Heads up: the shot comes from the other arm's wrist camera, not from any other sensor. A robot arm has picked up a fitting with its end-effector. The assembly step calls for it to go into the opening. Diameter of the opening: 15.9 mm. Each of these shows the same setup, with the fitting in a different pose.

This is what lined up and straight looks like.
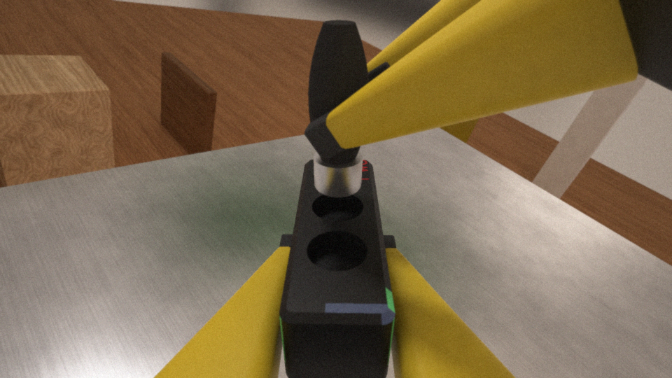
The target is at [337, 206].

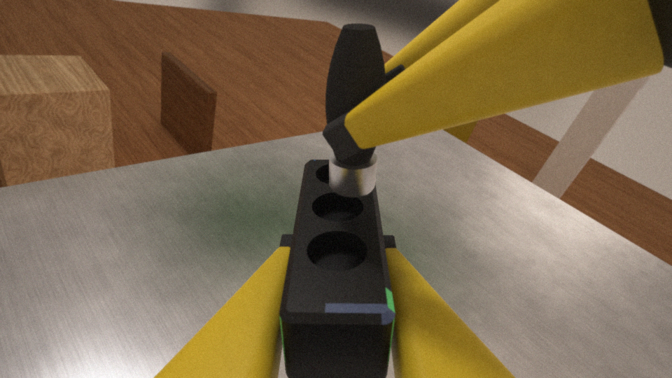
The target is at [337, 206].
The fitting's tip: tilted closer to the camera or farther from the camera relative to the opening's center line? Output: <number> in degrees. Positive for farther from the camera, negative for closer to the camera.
3
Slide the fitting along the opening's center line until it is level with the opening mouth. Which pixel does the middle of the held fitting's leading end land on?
[351, 202]
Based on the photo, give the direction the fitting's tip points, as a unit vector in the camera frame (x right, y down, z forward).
[-0.01, 0.83, 0.56]
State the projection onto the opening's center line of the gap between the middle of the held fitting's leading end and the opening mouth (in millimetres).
6.6

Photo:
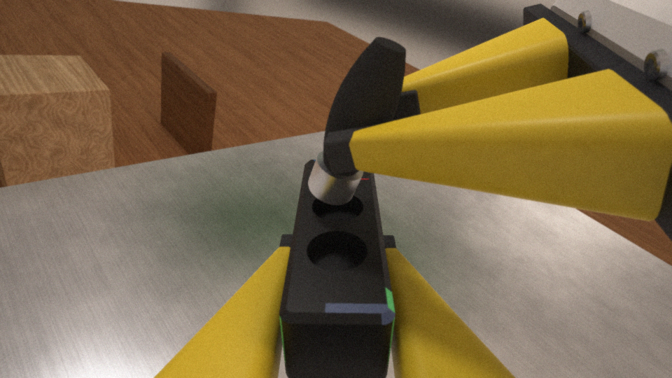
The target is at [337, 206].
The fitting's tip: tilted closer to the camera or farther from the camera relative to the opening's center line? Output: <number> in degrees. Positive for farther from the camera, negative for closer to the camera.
7
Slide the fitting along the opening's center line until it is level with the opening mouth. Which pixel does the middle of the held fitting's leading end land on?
[330, 207]
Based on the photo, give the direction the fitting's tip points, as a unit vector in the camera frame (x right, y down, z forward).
[-0.32, 0.74, 0.59]
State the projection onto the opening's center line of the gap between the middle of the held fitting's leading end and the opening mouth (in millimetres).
6.3

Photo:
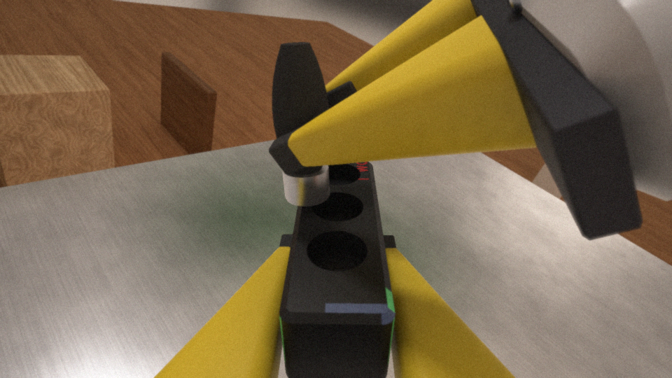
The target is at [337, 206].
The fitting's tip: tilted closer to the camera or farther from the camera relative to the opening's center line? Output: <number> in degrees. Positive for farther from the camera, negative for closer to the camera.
-6
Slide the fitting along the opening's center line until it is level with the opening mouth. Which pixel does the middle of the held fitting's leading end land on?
[307, 200]
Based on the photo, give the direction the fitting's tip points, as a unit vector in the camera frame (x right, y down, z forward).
[0.04, 0.90, 0.44]
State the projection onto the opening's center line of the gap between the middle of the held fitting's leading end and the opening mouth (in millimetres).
1.5

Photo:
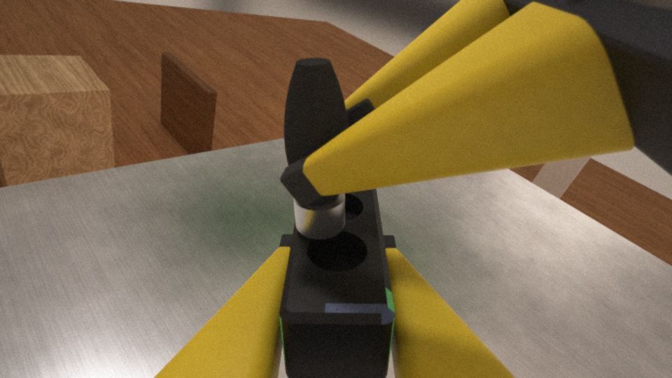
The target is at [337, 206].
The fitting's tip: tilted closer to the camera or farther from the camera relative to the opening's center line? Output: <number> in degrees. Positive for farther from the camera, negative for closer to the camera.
0
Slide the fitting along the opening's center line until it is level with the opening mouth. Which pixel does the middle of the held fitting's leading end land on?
[320, 227]
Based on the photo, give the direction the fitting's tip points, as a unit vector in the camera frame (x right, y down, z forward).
[0.01, 0.85, 0.52]
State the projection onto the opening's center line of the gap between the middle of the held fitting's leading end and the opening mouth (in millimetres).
0.9

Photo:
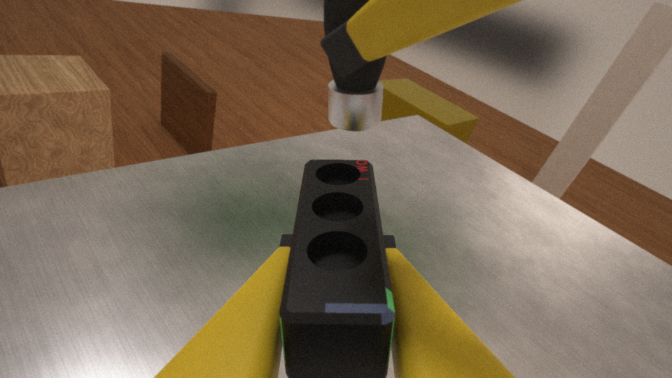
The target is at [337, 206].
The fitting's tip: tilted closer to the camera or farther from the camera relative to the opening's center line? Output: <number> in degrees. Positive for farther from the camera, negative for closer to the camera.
2
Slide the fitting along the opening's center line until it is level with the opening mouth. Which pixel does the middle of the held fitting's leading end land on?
[351, 207]
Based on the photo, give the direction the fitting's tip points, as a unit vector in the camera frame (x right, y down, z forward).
[-0.01, 0.83, 0.56]
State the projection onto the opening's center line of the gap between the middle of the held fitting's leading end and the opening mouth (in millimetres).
28.2

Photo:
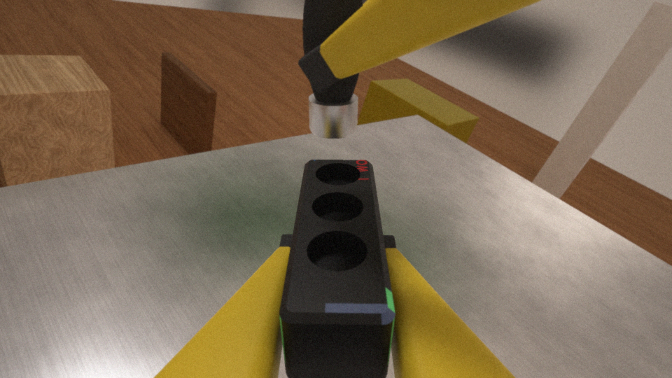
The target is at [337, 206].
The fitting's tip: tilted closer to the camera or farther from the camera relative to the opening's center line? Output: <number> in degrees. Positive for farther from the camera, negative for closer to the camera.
0
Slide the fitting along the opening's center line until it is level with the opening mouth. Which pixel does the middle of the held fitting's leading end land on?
[333, 192]
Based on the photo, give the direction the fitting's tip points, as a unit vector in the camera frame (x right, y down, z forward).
[-0.01, 0.85, 0.53]
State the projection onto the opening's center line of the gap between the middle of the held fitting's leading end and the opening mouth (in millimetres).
21.9

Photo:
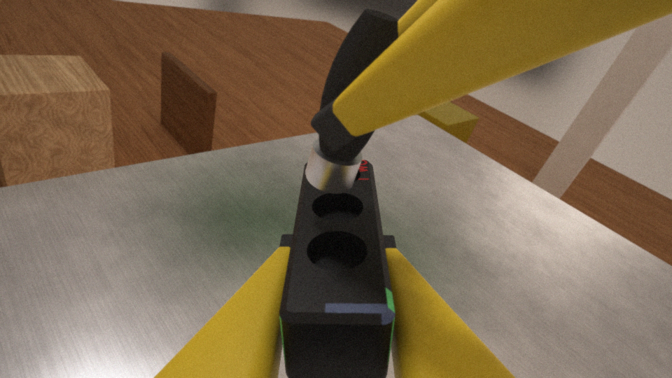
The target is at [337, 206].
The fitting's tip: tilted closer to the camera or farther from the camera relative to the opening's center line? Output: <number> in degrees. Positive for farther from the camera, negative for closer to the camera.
4
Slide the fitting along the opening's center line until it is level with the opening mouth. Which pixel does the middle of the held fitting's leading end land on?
[328, 212]
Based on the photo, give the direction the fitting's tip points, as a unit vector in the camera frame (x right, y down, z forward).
[-0.27, 0.78, 0.57]
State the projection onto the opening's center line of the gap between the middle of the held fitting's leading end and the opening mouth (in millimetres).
11.5
